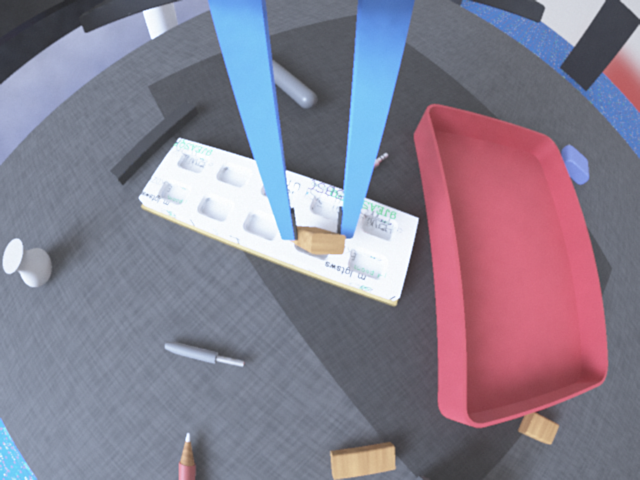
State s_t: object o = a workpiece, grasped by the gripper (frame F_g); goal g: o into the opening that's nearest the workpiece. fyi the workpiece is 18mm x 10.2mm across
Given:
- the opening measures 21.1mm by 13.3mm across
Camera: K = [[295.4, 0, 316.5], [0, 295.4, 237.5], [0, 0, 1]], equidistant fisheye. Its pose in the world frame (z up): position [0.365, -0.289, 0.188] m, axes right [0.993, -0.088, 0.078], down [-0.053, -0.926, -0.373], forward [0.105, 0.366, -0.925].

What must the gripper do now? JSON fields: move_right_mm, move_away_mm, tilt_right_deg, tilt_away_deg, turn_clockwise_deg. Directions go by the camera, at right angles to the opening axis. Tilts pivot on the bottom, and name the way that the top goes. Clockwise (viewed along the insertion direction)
{"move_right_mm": 7.7, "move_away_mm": -2.3, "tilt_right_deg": -21, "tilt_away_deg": 28, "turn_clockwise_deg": 21}
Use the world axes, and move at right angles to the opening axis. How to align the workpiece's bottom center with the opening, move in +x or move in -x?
+x
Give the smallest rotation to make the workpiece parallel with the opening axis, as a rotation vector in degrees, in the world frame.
[-30, -15, 0]
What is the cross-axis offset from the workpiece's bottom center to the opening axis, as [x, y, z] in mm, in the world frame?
[7.0, -3.9, 0.0]
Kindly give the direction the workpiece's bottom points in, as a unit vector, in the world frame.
[-0.25, 0.50, -0.83]
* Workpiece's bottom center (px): (303, 234)
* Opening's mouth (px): (314, 244)
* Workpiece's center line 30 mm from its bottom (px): (322, 241)
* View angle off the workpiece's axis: 20.0°
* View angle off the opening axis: 21.2°
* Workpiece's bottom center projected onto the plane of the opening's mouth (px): (303, 238)
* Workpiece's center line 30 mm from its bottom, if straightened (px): (305, 211)
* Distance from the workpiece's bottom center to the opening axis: 8.0 mm
